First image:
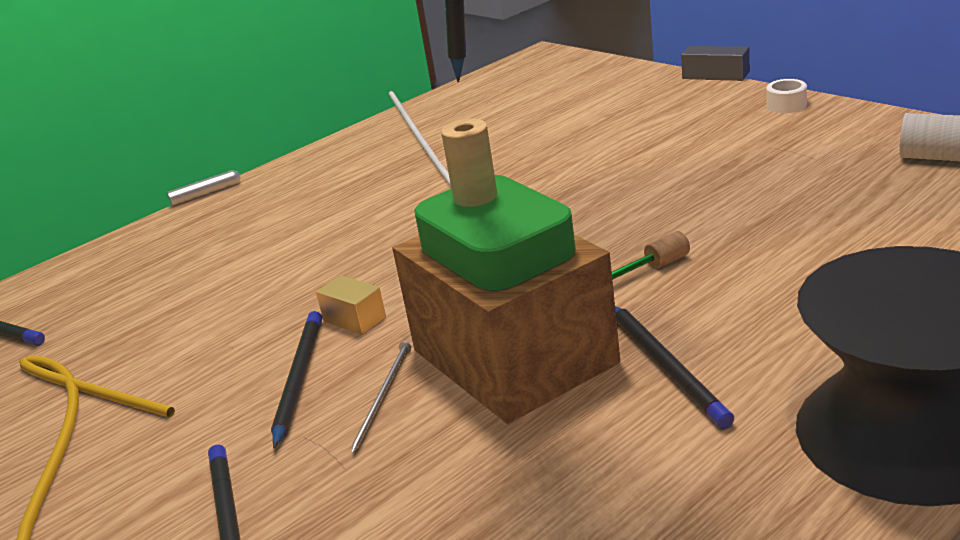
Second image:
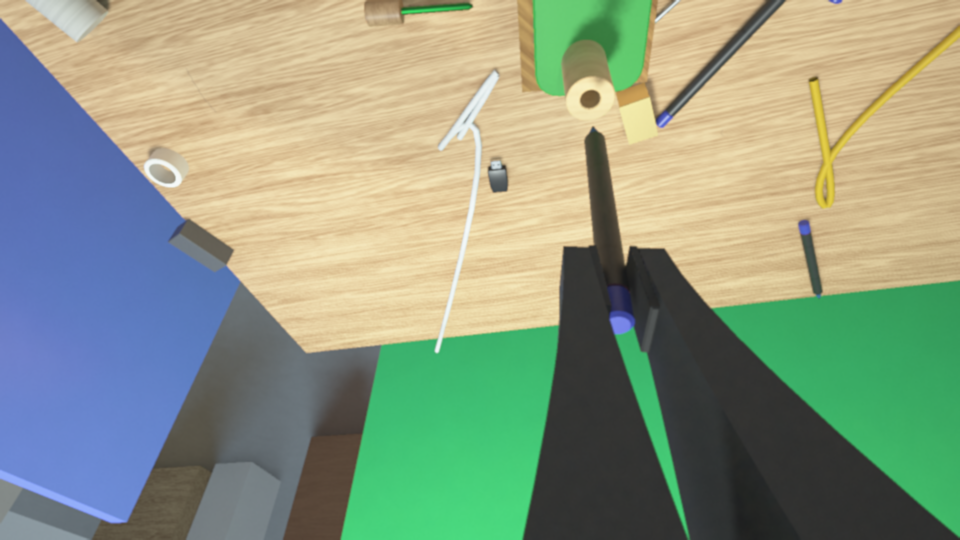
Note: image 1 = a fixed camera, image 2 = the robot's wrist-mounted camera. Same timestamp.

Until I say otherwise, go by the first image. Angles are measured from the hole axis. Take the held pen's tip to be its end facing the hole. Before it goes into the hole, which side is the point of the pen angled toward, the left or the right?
It's angled toward the left.
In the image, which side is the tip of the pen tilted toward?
Left
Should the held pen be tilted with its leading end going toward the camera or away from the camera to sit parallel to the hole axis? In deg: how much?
Toward, 5°
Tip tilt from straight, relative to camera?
5° away from the camera.
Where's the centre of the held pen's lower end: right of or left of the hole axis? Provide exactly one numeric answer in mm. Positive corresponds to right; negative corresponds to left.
1
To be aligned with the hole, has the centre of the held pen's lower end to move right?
No
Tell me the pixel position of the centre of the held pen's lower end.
(458, 82)
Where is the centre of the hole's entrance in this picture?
(463, 127)
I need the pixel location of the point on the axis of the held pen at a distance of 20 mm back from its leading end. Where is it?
(456, 38)
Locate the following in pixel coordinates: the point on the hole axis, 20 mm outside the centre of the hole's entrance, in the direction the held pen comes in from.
(456, 84)
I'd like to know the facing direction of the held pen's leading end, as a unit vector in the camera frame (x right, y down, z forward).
[0.03, 0.83, 0.56]
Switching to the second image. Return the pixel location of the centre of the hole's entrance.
(590, 99)
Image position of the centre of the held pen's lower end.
(592, 126)
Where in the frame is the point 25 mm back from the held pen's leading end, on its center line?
(596, 157)
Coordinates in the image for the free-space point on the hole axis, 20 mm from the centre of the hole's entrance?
(595, 125)
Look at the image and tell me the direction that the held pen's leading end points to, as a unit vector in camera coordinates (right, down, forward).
[0.12, -0.65, 0.75]
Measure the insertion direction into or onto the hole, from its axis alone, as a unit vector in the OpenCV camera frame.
[0.06, -0.74, 0.67]
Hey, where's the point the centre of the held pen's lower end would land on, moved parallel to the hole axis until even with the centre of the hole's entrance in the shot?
(588, 99)
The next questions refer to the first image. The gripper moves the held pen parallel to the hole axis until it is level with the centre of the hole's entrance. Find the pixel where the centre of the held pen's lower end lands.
(465, 126)
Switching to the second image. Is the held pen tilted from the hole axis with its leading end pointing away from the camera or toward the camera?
Away
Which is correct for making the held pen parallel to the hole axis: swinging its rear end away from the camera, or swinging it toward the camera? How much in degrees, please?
Away, 8°
